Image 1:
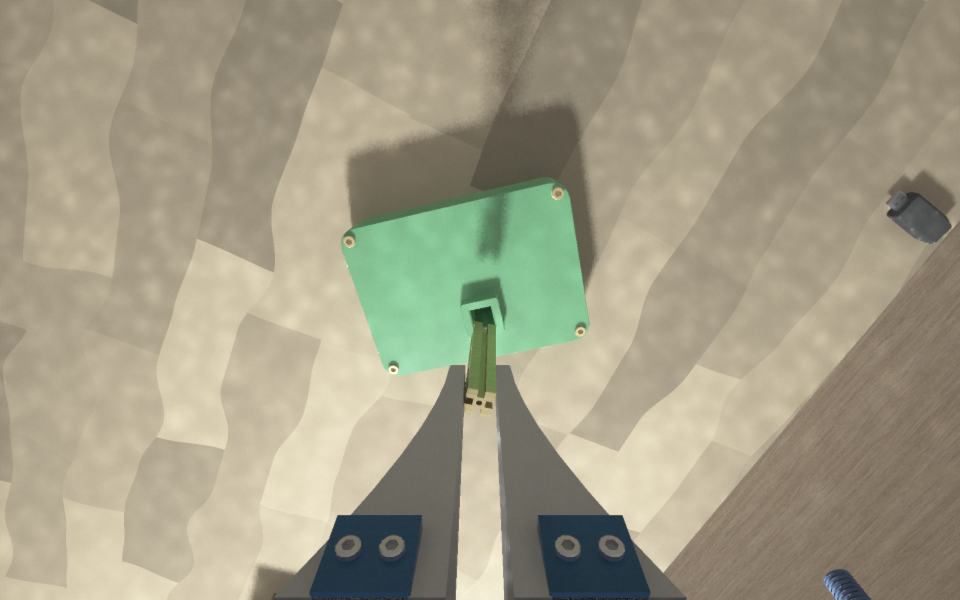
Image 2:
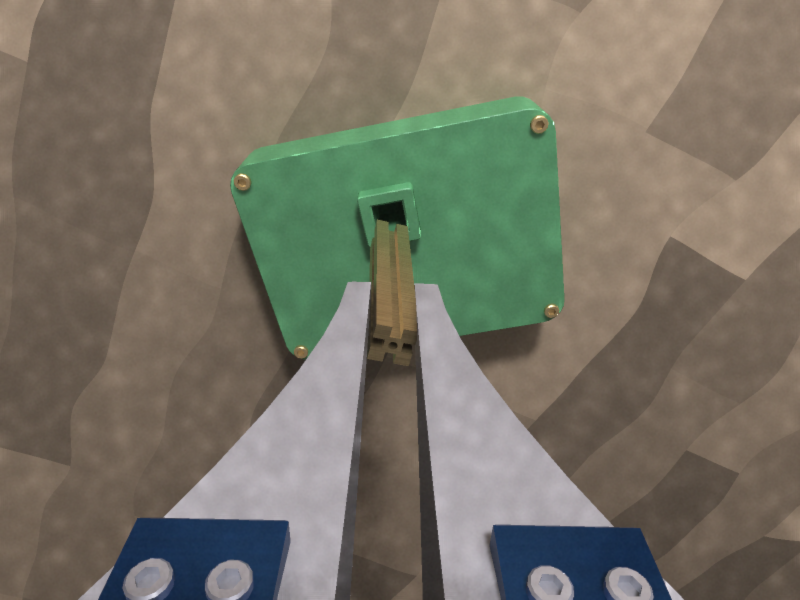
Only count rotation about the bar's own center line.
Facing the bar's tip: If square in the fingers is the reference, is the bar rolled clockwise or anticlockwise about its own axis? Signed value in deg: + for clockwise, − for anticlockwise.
-12

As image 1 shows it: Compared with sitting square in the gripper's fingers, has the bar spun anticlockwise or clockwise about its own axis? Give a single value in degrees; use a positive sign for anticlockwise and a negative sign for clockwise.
-12

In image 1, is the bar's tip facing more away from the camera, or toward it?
Away

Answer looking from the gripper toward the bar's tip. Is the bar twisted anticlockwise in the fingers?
No
